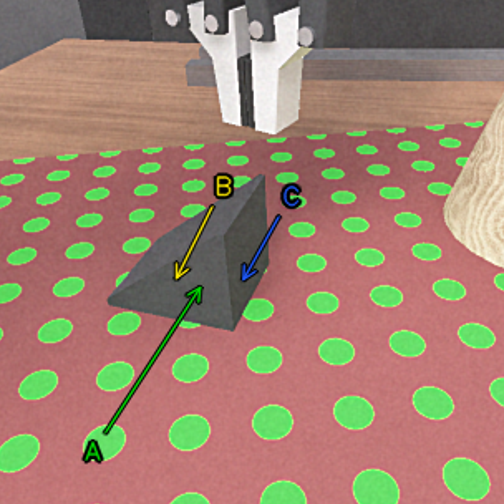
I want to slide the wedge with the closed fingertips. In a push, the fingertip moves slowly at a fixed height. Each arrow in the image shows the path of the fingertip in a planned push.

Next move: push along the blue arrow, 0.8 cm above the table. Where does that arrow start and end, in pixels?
From [278, 216] to [243, 279]

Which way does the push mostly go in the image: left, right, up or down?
down

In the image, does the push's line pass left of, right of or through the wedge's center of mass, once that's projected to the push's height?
Right of it

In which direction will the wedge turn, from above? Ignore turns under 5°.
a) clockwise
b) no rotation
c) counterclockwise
a
